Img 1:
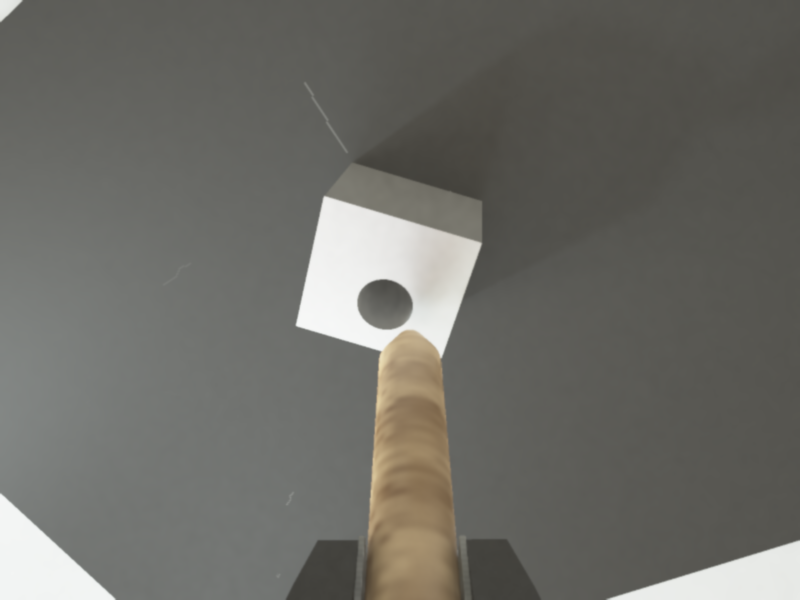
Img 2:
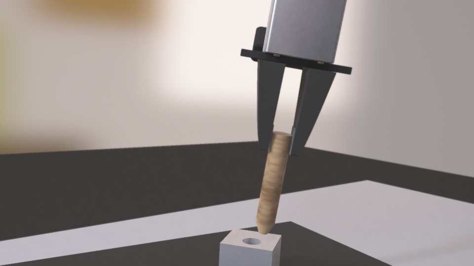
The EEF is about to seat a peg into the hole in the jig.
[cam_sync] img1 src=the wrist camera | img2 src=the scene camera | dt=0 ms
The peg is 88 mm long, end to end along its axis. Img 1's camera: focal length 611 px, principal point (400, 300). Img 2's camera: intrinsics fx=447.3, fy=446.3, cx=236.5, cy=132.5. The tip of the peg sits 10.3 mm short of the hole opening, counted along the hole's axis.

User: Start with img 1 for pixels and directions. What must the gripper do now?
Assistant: Swing the peg's tail end 7 degrees to the left and 3 degrees nearer to the camera, pivoting on its tip. Move the peg 9.8 mm to the left and 3.7 mm nearer to the camera. Then slide it straight in.
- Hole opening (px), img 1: (384, 305)
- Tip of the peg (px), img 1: (410, 341)
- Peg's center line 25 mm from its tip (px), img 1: (410, 397)
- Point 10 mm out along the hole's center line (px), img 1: (379, 320)
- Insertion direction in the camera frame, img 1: [0.12, -0.43, 0.89]
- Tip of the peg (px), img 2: (263, 232)
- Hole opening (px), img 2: (252, 241)
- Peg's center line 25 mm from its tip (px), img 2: (268, 205)
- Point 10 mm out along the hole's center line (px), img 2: (252, 230)
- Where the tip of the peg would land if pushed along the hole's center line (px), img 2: (262, 244)
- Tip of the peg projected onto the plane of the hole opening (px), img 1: (413, 324)
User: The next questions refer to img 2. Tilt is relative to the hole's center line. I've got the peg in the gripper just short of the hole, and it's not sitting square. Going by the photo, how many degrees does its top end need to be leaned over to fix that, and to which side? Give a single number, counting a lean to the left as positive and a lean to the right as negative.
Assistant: 7°
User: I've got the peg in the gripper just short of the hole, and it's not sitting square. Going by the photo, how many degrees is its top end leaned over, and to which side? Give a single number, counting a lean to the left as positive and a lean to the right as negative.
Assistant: -7°
